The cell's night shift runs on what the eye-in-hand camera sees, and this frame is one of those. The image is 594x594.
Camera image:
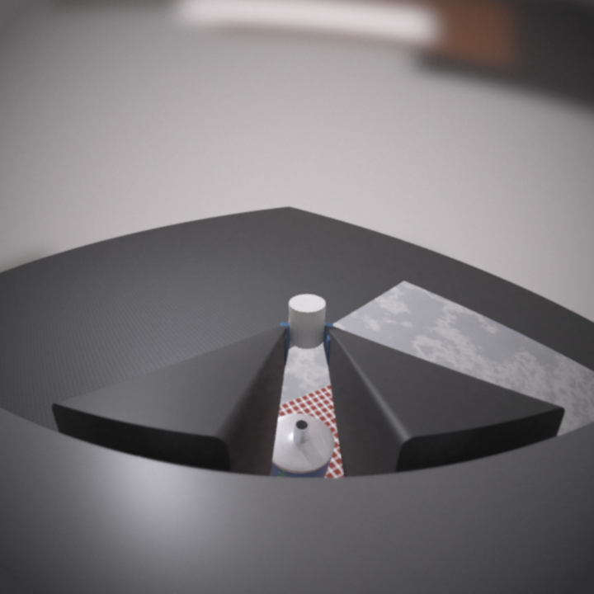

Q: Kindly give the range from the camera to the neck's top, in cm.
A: 20.7 cm
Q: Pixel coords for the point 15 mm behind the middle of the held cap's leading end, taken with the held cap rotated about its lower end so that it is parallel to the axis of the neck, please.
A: [309, 313]
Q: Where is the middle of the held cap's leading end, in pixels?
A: [306, 338]
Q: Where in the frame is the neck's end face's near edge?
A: [301, 430]
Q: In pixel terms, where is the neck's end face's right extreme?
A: [309, 425]
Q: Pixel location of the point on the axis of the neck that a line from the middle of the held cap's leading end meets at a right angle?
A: [315, 333]
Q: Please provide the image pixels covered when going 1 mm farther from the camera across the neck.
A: 1.1
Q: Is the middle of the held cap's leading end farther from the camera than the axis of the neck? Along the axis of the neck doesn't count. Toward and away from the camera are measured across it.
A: no
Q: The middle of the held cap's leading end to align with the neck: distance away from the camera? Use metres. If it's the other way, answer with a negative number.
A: 0.0051
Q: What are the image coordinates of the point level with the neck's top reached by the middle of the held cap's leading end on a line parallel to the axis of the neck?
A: [295, 429]
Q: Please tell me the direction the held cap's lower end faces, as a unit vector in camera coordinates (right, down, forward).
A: [0.00, 0.88, 0.47]
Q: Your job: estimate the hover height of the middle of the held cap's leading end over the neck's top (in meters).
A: 0.0786
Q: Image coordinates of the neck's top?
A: [301, 424]
